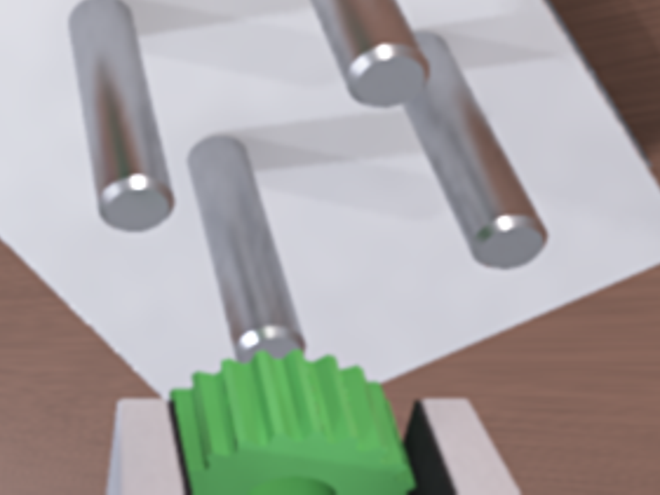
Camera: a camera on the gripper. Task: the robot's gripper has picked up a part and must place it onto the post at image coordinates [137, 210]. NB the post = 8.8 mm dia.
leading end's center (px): (270, 422)
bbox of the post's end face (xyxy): [106, 187, 168, 232]
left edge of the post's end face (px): (106, 216)
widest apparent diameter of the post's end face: 63 px
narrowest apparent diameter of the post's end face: 44 px
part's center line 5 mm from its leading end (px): (281, 467)
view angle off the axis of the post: 46°
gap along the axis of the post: 24 mm
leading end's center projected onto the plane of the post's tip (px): (224, 245)
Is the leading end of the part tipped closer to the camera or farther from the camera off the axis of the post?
closer
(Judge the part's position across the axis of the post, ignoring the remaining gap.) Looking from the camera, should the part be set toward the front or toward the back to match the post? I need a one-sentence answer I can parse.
It should be set toward the front.
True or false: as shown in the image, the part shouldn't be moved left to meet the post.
False
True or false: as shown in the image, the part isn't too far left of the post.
True
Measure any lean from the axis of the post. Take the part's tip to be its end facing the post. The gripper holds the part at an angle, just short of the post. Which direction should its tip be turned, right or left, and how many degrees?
Left, 2 degrees
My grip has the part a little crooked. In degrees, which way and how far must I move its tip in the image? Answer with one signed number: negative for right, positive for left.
2°
